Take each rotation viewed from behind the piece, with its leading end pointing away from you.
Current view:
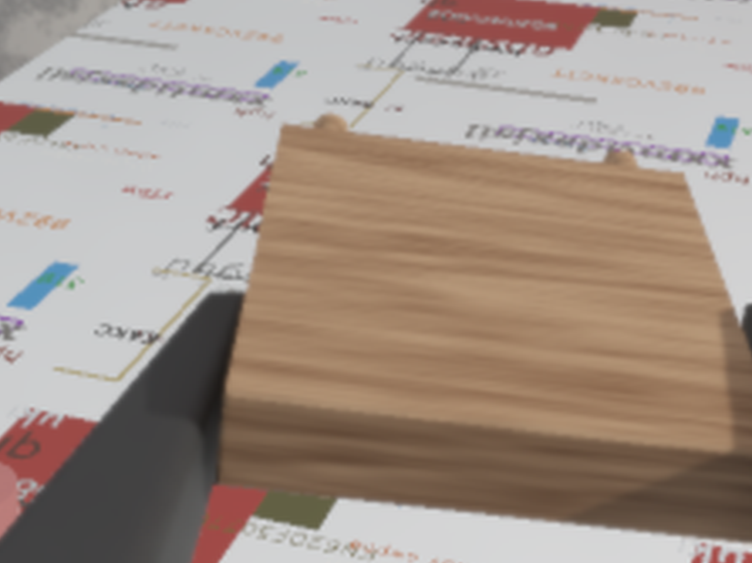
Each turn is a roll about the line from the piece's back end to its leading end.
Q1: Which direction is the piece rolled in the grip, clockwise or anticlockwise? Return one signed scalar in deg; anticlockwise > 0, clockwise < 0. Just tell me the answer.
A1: -8
